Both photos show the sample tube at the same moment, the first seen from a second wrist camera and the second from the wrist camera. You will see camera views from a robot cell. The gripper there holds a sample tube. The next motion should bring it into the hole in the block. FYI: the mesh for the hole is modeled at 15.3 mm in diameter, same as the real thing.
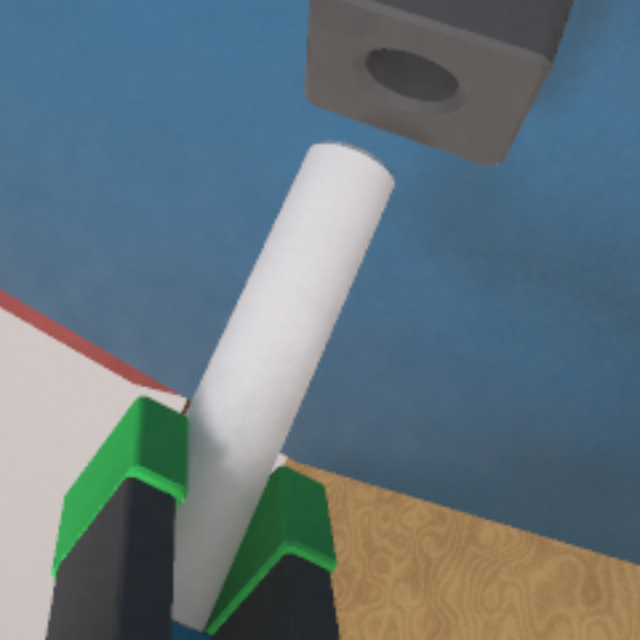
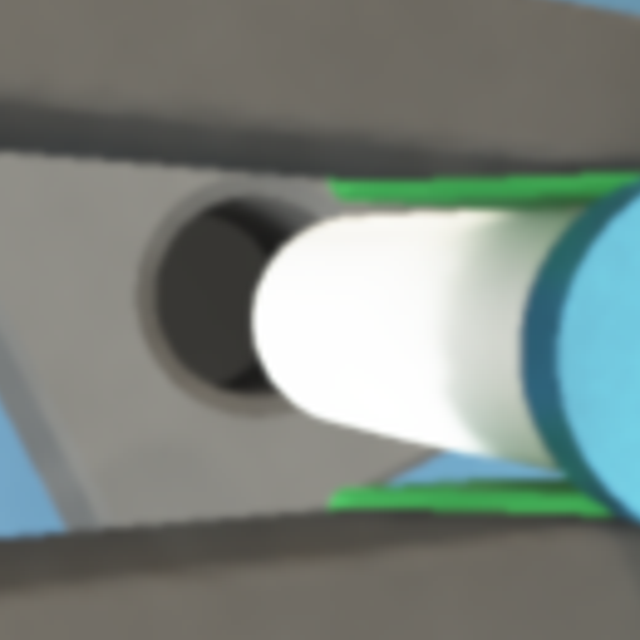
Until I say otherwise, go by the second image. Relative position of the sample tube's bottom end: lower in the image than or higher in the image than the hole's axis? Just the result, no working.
lower
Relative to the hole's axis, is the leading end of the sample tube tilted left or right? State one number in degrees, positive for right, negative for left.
-1
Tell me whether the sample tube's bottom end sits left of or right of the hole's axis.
right
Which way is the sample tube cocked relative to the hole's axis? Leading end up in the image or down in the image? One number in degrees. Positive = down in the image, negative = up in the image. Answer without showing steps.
-2
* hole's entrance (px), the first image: [407, 82]
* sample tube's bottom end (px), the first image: [353, 162]
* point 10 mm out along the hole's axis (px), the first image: [386, 136]
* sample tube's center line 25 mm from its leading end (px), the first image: [289, 304]
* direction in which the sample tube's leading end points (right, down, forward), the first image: [0.43, -0.84, 0.32]
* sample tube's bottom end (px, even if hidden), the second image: [353, 319]
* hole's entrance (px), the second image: [259, 295]
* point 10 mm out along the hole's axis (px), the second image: [284, 293]
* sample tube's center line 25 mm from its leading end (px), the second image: [444, 327]
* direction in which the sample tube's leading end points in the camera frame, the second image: [-0.36, -0.03, 0.93]
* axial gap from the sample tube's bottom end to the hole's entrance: 15.0 mm
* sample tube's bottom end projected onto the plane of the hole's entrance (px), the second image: [312, 320]
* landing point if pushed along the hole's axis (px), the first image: [385, 83]
